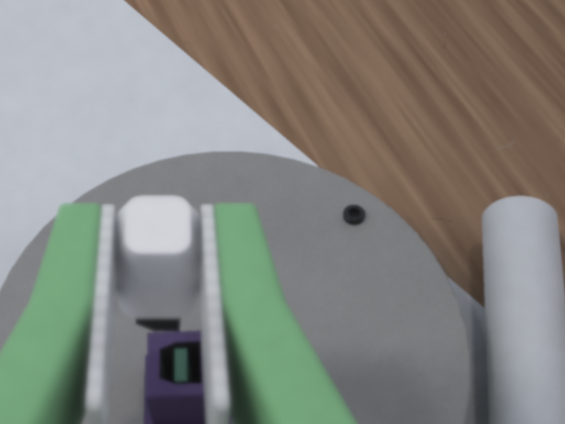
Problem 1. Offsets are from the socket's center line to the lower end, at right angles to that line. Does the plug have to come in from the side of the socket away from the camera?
Yes
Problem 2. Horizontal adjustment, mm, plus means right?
1.9 mm
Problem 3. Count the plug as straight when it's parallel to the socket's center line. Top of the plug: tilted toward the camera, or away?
Toward
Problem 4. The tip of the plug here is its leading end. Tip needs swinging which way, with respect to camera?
Toward the camera.
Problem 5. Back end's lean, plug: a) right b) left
a
